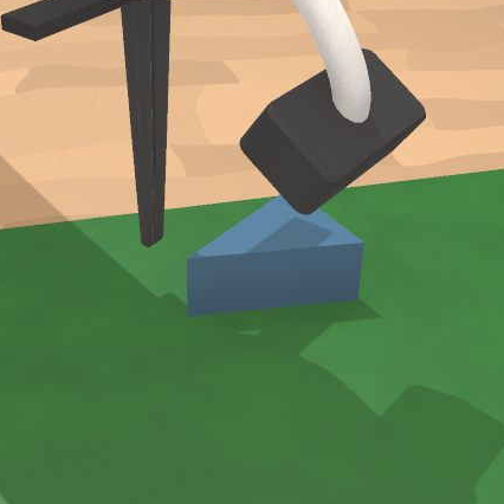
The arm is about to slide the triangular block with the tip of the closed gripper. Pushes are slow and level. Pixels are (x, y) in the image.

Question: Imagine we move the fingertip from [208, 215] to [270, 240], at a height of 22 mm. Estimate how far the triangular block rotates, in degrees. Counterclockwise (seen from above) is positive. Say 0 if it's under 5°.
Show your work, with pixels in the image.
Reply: In the image, it goes mostly right.
The center of mass is at [280, 256]. Projected to the push's height, it's at [280, 245].
The push's line passes through the center of mass.
Pushing right, through the center of mass, slides it with almost no turn.
Answer: 0
